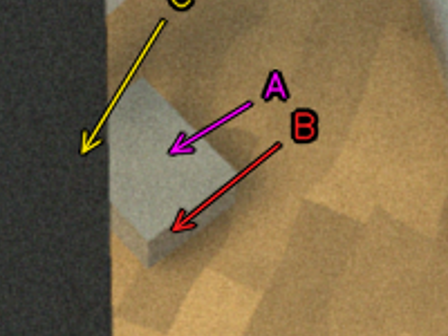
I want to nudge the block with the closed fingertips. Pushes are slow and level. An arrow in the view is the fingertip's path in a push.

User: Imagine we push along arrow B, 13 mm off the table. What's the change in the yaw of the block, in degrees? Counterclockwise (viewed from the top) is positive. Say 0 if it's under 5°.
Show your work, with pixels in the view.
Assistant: The push goes from [278, 145] to [174, 229].
In the view, it goes mostly left.
The center of mass is at [145, 172].
The push's line passes below the center of mass.
Pushing left, below the center of mass, turns it clockwise.
Answer: -44
